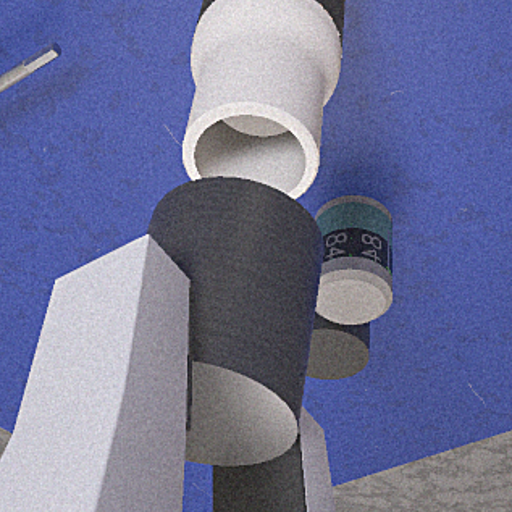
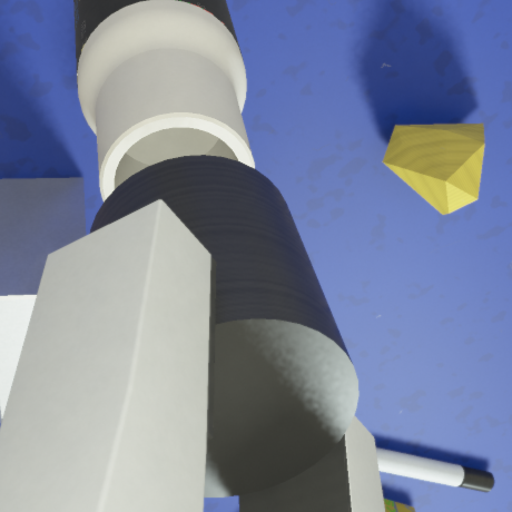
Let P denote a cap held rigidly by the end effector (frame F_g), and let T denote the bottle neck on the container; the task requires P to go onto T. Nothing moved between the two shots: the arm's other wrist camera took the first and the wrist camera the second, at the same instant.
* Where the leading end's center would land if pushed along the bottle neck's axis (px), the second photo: (179, 172)
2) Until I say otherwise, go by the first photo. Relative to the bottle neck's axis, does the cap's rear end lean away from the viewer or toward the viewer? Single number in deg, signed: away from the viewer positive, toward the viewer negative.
2
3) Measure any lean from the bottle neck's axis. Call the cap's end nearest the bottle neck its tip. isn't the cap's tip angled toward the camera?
yes
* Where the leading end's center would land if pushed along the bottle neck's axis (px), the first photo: (247, 169)
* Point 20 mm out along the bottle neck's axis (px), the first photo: (235, 250)
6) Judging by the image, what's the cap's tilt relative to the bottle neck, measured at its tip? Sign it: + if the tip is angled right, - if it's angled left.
3°
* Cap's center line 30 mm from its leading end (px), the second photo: (235, 405)
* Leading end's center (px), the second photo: (191, 243)
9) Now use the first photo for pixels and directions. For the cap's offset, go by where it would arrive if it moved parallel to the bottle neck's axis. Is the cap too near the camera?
No
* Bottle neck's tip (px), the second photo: (178, 183)
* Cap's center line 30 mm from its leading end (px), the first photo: (198, 407)
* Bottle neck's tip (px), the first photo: (249, 161)
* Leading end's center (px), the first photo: (236, 240)
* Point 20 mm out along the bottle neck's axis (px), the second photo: (193, 271)
